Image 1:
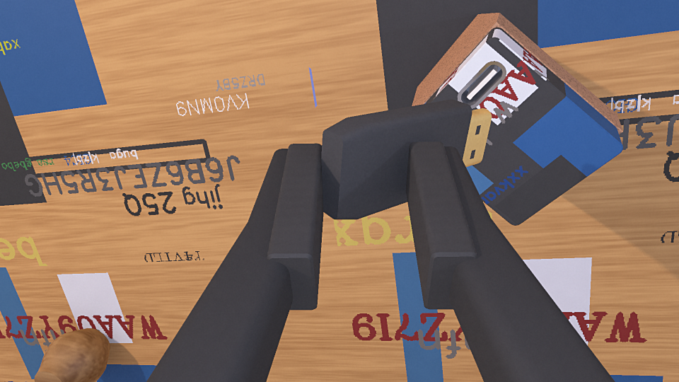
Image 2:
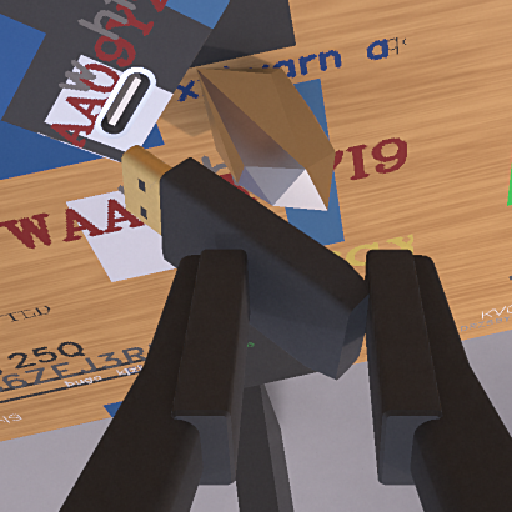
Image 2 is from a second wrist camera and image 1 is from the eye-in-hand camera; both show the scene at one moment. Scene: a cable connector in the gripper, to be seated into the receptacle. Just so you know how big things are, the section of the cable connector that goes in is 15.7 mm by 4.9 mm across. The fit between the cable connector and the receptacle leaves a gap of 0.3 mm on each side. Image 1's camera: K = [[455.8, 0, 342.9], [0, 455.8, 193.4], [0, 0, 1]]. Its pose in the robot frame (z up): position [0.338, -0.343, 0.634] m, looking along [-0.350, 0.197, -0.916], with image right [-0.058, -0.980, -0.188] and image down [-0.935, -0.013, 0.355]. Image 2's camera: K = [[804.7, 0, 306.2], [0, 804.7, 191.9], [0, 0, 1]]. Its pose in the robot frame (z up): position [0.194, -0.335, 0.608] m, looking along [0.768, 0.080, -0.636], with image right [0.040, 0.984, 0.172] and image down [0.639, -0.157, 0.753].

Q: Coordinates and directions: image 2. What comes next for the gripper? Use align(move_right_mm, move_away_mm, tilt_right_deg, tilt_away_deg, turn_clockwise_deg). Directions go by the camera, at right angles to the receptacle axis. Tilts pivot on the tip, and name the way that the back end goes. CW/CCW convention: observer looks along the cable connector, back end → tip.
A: align(2.8, 3.3, -30, -13, 35)
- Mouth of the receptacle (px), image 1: (481, 85)
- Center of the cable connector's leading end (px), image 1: (480, 136)
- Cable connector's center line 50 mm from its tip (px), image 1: (338, 173)
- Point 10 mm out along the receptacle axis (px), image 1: (478, 96)
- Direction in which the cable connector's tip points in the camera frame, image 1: [0.78, -0.23, 0.58]
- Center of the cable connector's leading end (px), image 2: (132, 178)
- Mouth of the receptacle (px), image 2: (125, 103)
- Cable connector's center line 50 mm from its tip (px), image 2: (344, 329)
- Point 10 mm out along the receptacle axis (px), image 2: (132, 127)
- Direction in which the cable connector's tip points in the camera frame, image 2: [-0.77, -0.49, 0.41]
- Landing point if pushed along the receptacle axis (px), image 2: (108, 94)
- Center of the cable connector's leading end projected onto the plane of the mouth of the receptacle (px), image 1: (489, 95)
